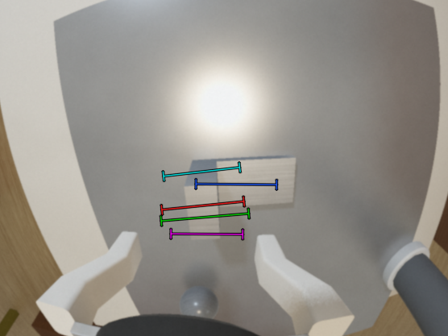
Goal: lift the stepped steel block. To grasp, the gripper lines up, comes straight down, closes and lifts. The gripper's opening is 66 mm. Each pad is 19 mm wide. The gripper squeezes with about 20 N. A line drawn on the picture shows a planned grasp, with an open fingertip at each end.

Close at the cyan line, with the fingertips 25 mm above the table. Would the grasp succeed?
Yes
